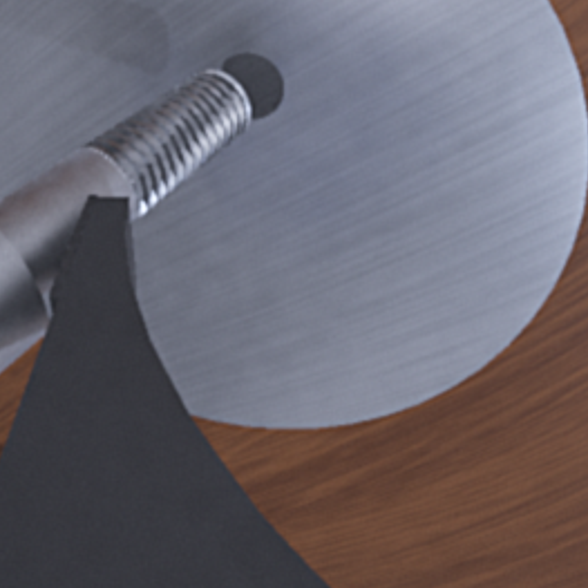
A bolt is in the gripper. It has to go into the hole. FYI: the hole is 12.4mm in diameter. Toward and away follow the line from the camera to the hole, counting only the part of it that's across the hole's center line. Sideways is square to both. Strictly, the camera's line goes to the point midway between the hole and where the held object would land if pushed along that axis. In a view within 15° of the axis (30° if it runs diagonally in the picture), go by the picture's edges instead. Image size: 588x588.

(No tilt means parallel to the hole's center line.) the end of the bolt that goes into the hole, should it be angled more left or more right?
left

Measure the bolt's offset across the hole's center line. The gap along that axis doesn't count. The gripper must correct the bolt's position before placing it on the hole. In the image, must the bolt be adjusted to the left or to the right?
To the right

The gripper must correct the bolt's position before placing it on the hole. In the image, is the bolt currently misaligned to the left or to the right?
To the left

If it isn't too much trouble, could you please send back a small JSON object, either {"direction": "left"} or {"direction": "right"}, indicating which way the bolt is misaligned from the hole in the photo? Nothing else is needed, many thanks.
{"direction": "left"}

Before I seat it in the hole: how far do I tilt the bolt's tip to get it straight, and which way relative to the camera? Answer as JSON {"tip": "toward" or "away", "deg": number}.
{"tip": "away", "deg": 14}

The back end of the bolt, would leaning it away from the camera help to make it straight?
No

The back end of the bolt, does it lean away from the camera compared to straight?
Yes
